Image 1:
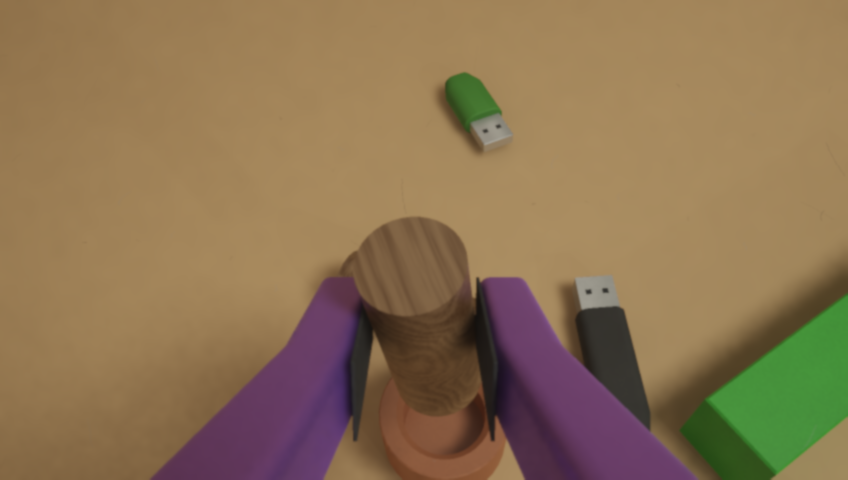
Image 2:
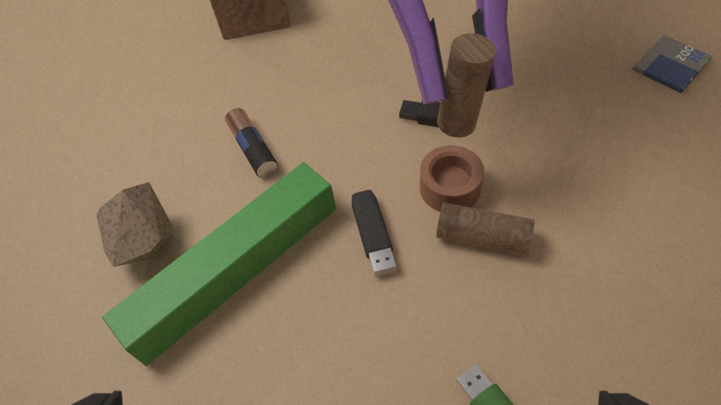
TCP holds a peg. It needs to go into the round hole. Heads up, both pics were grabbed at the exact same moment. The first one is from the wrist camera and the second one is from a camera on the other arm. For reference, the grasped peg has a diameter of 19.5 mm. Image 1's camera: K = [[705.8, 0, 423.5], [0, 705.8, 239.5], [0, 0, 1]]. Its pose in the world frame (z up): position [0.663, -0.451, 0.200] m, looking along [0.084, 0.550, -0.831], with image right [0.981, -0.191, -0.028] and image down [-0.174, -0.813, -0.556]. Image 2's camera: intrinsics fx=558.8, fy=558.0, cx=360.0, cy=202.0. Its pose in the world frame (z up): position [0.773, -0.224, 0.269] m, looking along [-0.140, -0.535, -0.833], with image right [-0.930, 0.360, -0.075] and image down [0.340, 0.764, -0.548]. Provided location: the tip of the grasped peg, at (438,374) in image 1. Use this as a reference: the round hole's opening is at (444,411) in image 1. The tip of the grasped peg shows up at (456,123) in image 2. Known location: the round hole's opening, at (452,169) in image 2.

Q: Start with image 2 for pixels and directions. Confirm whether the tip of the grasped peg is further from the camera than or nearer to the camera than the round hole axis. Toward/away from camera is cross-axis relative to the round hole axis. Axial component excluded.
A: Further
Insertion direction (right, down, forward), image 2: [0.07, 0.55, 0.83]
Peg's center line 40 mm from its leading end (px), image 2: (470,61)
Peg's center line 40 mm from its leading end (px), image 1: (415,286)
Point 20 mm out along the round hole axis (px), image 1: (443,382)
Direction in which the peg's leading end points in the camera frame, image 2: [-0.01, 0.57, 0.82]
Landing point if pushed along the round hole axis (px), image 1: (439,425)
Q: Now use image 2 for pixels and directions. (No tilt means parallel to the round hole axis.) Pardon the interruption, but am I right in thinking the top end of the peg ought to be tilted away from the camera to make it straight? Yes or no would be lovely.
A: No
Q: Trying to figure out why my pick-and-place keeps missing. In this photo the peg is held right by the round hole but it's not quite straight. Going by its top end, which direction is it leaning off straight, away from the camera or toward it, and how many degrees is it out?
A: Away from the camera, 2°
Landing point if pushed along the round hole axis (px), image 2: (452,163)
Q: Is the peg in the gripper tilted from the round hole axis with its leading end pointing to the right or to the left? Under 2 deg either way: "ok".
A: Left
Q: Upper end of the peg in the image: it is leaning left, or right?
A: right
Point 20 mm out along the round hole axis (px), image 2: (454,146)
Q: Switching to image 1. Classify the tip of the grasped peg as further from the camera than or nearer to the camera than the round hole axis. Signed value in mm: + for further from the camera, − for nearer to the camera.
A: -3.8
